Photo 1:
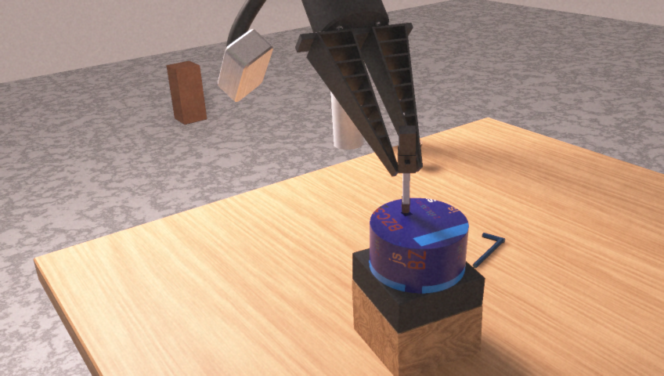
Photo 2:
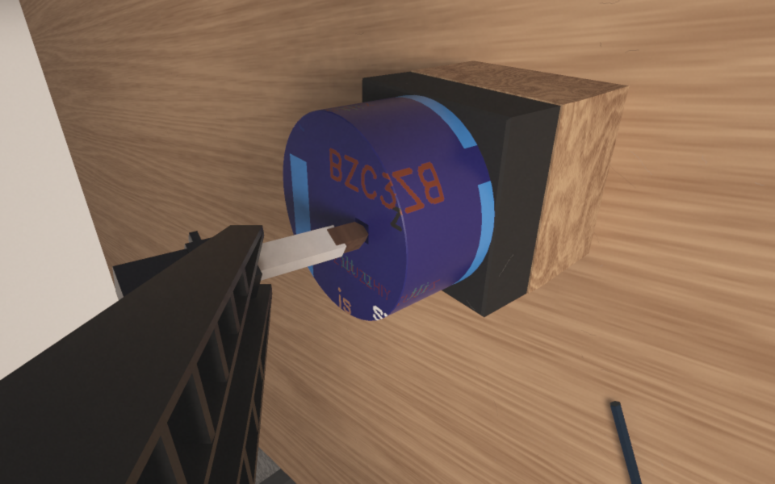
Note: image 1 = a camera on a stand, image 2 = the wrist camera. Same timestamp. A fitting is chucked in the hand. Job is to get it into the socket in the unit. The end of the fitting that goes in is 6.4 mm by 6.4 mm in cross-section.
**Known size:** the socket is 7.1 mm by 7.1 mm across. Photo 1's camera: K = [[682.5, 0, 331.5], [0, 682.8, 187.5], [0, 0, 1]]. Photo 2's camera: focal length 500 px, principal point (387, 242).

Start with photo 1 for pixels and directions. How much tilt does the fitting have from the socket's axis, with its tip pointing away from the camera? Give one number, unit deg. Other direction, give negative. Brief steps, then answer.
Tip at (405, 212)
50 mm back along its center line: (406, 156)
If it were straight, that would be at (407, 154)
The difference has a component of 1.7 px nearer to the camera
At about 0.58 px/mm, that's 1.7 / 0.58 = 2.9 mm
Its back end leans asin(2.9 / 50) = 3° that way, so its tip points further from the camera
Final answer: 3
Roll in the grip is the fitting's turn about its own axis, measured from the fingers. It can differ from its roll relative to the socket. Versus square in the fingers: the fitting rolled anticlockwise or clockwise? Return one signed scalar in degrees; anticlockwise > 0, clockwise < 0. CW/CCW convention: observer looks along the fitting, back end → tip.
-27
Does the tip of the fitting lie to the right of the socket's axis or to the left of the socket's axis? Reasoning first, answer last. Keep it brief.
Tip at (405, 212), socket at (406, 213)
Gap along the axis ≈ 0.3 mm
Pushed straight in, it lands at (405, 212)
Its miss has a component of 1.0 px to the left
Scale that way ≈ 1.28 px/mm
Offset = 1.0 / 1.28 = 0.8 mm
Final answer: left
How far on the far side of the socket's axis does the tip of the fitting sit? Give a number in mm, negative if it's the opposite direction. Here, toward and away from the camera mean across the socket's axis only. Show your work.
Photo 1: tip at (405, 212), socket at (406, 213)
Photo 2: tip at (364, 233), socket at (361, 230)
Let g be the gap along the axis, d the offset away from photo 1's camera, and s the offset to the right in photo 1
s ≈ -0.8 mm
In photo 1 it looks 1.0 mm out along the axis: 0.86 g + 0.51 d = 1.0
In photo 2 it looks 1.0 mm across the axis (down is positive): 0.9 d + 0.43 s = 1.0
Solving: g = 0.3 mm, d = 1.5 mm
Final answer: 1.5
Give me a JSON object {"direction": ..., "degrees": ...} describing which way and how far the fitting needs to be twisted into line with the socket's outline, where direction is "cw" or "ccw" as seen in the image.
{"direction": "ccw", "degrees": 28}
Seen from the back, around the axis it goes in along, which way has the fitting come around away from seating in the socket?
Clockwise
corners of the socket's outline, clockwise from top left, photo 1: (400, 212), (408, 210), (412, 214), (404, 216)
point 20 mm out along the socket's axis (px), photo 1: (407, 190)
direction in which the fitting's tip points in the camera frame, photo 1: [0.04, 0.85, 0.53]
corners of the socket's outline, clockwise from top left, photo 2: (355, 217), (368, 225), (368, 244), (355, 236)
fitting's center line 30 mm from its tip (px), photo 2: (279, 256)
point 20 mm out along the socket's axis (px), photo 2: (309, 249)
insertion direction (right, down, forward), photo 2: [0.77, -0.29, 0.56]
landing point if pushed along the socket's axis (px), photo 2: (365, 233)
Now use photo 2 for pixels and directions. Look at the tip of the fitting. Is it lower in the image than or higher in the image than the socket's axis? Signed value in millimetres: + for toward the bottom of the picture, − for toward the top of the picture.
1.0
